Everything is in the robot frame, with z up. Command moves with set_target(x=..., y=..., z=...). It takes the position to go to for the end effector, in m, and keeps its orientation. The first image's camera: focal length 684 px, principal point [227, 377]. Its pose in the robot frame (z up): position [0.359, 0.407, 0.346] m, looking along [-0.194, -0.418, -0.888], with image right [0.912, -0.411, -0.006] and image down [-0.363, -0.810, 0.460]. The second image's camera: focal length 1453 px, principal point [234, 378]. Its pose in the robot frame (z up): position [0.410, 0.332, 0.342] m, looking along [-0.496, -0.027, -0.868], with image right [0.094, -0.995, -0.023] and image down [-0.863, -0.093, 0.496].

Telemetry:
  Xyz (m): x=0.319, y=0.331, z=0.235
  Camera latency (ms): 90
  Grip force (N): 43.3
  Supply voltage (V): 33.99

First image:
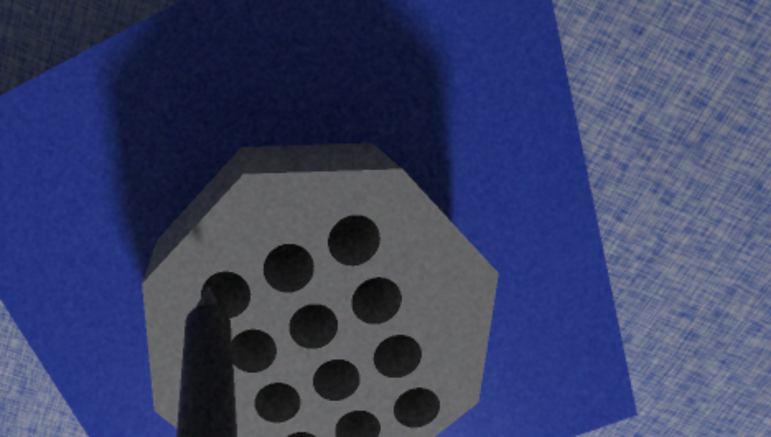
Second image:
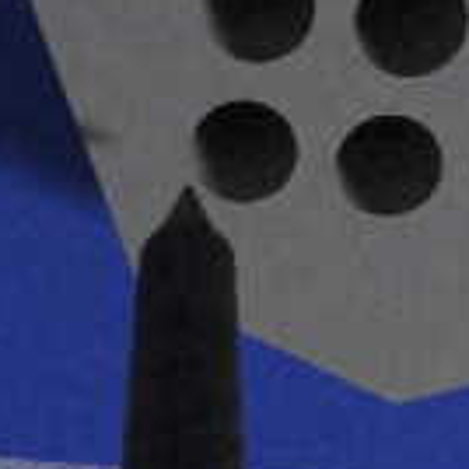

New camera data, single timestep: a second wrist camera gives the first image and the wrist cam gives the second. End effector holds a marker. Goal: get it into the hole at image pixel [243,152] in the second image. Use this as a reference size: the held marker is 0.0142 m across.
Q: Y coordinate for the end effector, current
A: 0.331
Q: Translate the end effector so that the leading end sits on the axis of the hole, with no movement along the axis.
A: set_target(x=0.322, y=0.322, z=0.235)
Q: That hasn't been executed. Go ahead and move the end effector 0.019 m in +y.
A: set_target(x=0.319, y=0.350, z=0.235)
